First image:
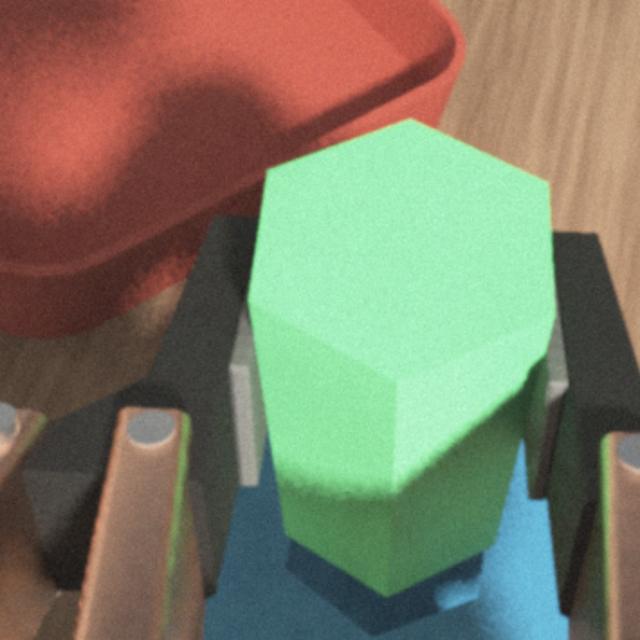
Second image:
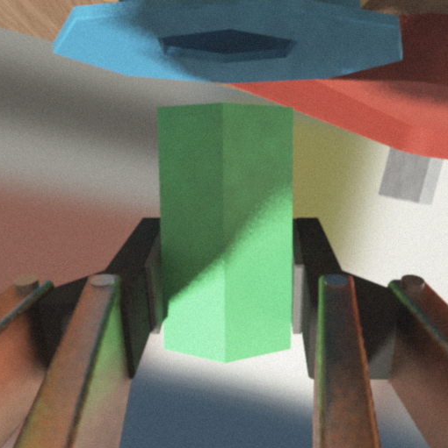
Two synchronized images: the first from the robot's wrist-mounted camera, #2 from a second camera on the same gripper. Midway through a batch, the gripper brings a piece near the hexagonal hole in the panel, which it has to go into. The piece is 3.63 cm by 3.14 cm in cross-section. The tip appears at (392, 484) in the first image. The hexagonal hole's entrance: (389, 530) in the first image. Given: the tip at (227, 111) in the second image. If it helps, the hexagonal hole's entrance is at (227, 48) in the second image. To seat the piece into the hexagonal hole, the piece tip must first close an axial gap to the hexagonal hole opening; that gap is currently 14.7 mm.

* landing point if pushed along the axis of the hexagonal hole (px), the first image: (390, 524)
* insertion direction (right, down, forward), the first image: [-0.01, 0.54, 0.84]
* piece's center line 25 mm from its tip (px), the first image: (396, 400)
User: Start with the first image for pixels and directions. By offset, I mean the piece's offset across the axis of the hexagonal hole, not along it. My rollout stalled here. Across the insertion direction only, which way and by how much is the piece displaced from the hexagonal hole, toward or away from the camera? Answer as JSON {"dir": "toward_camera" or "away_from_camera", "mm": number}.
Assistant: {"dir": "away_from_camera", "mm": 1.0}
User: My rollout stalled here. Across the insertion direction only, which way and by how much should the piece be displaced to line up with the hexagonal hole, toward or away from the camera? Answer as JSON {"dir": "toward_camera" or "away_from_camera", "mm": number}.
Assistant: {"dir": "toward_camera", "mm": 1.0}
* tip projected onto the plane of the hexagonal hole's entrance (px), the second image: (227, 49)
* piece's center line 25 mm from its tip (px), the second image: (228, 211)
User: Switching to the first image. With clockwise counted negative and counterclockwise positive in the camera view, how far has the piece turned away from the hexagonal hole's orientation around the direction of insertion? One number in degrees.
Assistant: +6°
